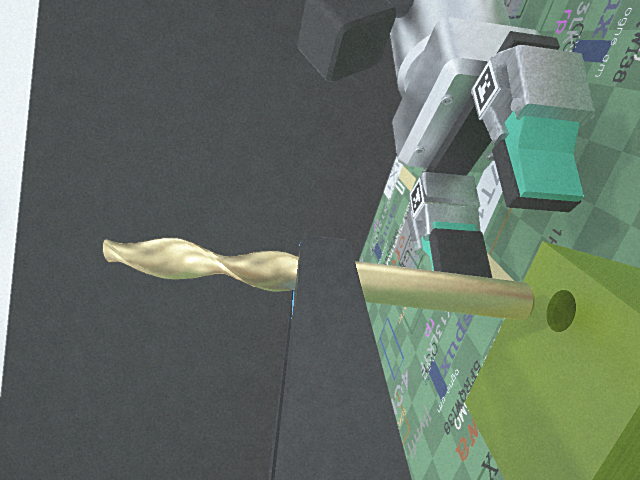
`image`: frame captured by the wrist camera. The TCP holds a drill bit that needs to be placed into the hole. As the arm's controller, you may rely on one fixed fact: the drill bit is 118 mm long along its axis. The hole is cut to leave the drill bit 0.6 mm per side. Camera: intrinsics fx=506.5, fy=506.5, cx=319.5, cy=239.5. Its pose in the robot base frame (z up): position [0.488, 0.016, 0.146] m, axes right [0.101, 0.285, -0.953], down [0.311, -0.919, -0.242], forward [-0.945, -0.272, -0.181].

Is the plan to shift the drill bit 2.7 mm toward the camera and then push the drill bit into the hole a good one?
Not yet. Swing the drill bit's rear end 6.7 deg up in the image and 4.8 deg toward the camera, pivoting on its leading end. Then make that move, and push it straight in.
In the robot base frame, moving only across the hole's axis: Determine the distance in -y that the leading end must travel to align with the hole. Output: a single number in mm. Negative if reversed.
-0.7
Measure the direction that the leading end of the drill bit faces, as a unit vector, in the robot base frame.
[0.04, 0.14, -0.99]
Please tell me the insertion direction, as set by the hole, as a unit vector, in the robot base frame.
[0.00, 0.00, -1.00]
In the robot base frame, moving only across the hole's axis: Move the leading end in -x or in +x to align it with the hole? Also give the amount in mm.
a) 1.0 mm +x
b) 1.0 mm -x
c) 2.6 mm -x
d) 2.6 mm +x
d
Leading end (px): [526, 301]
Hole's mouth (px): [560, 310]
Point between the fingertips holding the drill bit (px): [320, 261]
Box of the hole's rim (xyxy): [546, 290, 575, 332]
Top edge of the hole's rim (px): [565, 290]
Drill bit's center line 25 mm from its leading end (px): [443, 291]
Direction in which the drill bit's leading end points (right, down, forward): [0.99, 0.13, 0.10]
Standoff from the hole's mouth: 9.5 mm
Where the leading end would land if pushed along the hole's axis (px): [554, 308]
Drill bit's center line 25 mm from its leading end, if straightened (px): [448, 282]
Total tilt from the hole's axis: 8.3 deg
